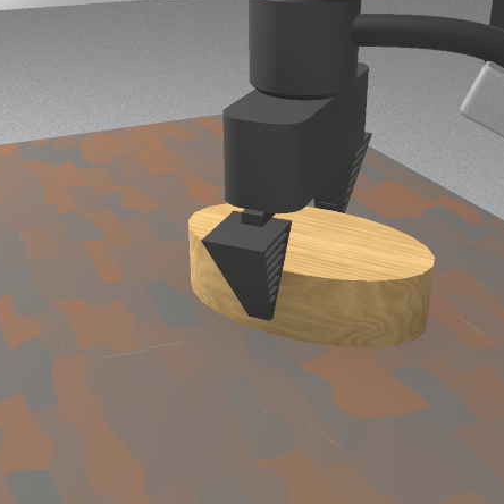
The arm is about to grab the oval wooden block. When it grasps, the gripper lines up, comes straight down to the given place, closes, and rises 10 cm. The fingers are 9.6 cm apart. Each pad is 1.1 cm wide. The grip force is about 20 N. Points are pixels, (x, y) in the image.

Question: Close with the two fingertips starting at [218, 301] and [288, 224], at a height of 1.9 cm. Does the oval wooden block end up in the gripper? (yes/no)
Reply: yes
